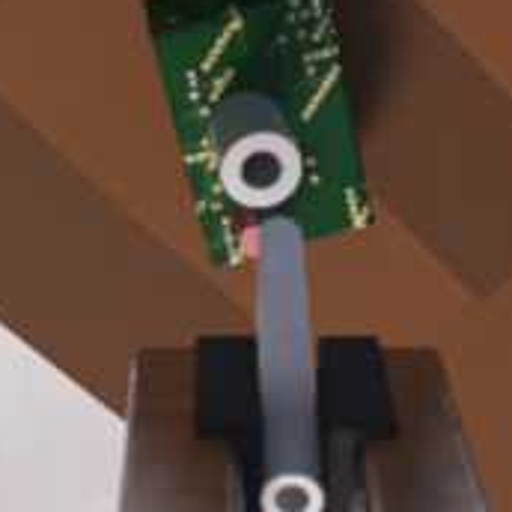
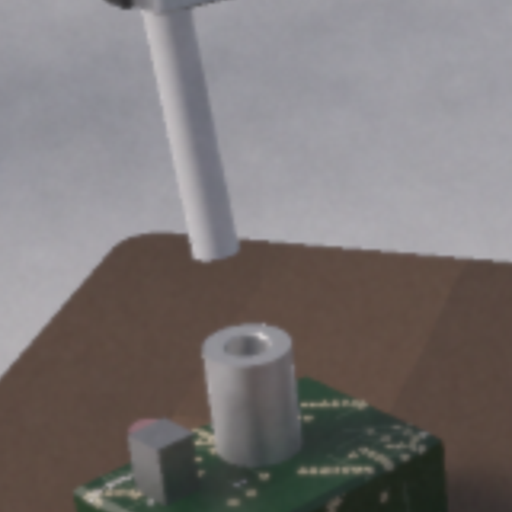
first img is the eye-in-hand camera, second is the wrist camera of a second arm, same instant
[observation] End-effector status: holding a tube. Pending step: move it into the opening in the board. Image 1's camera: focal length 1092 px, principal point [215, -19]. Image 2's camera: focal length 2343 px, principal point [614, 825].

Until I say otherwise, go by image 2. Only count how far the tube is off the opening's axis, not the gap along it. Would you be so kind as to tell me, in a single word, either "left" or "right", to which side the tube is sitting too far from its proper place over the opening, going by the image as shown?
left

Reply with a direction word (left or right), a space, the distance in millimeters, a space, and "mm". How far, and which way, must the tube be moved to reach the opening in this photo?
right 3 mm

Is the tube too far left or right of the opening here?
left

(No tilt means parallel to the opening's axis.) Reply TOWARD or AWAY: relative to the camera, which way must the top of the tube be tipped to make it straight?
TOWARD

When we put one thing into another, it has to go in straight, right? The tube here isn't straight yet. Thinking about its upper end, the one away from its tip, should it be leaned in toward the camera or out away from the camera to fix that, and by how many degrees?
In toward the camera, 8 degrees.

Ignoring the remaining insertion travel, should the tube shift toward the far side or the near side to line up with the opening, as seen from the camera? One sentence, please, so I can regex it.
It should shift toward the far side.

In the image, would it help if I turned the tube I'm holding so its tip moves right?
No
